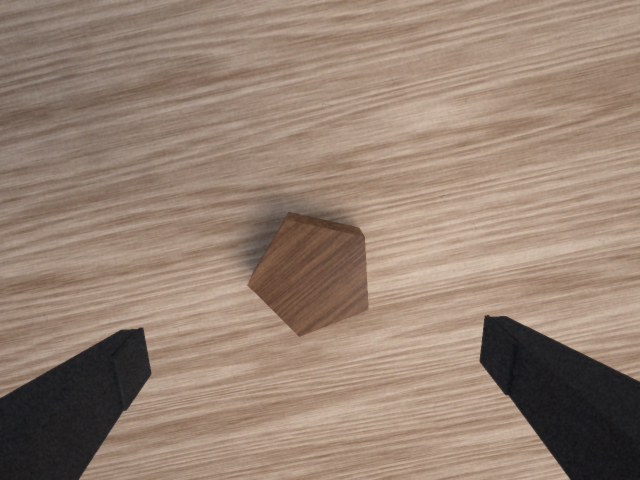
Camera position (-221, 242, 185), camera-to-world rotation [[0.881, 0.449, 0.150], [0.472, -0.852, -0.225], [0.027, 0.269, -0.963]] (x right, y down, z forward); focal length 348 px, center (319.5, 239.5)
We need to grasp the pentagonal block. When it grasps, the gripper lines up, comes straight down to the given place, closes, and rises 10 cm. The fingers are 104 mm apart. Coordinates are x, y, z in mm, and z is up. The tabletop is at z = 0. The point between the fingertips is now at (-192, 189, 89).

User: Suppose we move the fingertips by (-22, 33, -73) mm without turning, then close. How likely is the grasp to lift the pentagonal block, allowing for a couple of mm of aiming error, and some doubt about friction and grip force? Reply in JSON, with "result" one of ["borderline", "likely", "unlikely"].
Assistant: {"result": "unlikely"}

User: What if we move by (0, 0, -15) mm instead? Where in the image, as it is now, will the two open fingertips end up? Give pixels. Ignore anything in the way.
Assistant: (167, 326) and (461, 315)

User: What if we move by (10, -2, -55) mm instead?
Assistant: (220, 295) and (440, 287)

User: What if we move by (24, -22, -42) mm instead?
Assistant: (223, 356) and (453, 348)
